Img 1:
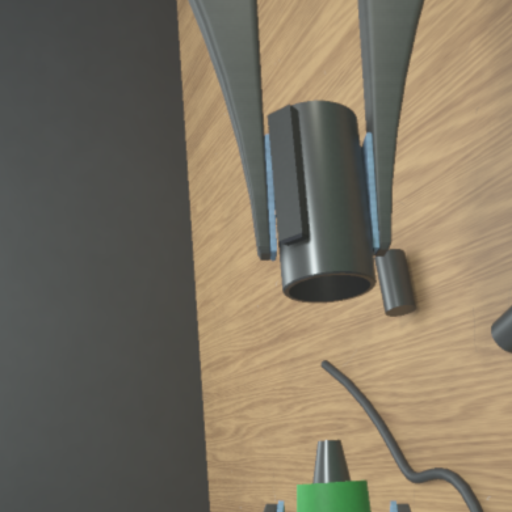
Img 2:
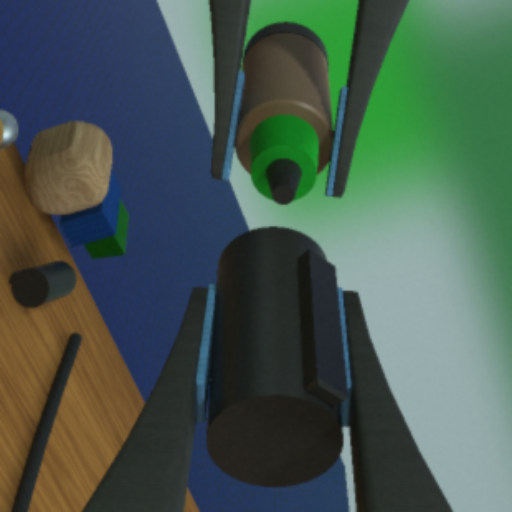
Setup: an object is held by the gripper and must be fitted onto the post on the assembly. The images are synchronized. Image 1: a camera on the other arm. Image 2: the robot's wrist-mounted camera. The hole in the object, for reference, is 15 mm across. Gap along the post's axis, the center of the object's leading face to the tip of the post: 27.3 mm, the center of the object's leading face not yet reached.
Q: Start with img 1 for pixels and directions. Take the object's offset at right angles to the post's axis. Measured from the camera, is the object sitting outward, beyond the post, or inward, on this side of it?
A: Inward
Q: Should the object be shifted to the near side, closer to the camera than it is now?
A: No
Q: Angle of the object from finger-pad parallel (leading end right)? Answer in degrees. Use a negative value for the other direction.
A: +1
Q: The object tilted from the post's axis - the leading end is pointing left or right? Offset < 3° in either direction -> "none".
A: none
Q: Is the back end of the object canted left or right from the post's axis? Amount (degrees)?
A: Left, 2°
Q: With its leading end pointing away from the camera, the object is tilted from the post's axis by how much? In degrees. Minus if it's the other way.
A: -4
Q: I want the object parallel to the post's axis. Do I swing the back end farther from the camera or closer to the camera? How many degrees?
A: Closer, 4°
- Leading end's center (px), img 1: (329, 289)
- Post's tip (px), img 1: (329, 440)
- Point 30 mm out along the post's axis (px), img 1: (318, 280)
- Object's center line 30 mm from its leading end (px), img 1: (314, 139)
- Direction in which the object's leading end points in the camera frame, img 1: [0.10, 0.97, -0.21]
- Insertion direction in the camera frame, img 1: [0.07, 0.99, -0.15]
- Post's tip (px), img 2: (283, 195)
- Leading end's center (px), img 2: (272, 269)
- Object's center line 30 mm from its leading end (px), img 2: (274, 424)
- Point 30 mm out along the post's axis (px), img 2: (281, 299)
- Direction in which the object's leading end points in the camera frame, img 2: [0.00, -0.52, 0.86]
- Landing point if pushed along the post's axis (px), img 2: (275, 177)
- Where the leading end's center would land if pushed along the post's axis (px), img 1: (339, 438)
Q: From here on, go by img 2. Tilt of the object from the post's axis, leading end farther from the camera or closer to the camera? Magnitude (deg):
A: Closer, 4°
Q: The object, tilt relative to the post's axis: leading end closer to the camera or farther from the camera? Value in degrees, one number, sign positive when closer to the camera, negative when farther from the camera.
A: +4
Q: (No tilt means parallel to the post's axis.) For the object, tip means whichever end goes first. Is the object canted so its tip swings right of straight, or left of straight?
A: Left
